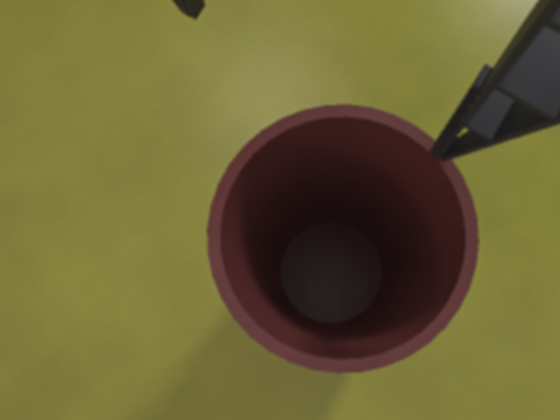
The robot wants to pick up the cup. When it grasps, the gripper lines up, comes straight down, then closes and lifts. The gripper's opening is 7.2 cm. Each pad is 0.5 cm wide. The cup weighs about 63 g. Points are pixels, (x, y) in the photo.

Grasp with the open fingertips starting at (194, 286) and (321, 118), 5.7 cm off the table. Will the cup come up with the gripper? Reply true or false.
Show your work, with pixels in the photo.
Way in: clear.
The fingers overlap it by 4.1 cm from their tips.
They meet a corner or a slope.
That's too steep for friction to hold.
Answer: false
